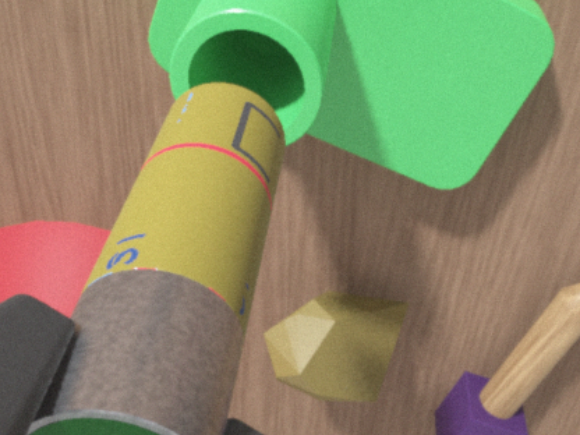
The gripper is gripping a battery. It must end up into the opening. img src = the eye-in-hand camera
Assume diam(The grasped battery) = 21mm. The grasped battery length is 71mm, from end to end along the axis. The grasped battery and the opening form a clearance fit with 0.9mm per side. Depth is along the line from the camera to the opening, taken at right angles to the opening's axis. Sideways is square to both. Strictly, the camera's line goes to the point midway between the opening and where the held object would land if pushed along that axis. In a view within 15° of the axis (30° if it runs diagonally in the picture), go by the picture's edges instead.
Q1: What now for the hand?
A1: Shift the battery 0.14 cm towards the camera. Then guide it straight in.
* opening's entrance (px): x=246, y=86
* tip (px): x=226, y=136
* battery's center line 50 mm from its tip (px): x=158, y=338
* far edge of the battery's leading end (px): x=210, y=181
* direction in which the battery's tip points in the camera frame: [0.01, -0.64, 0.77]
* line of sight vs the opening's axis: 27 deg
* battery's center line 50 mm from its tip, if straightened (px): x=157, y=332
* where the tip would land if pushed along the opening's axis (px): x=242, y=91
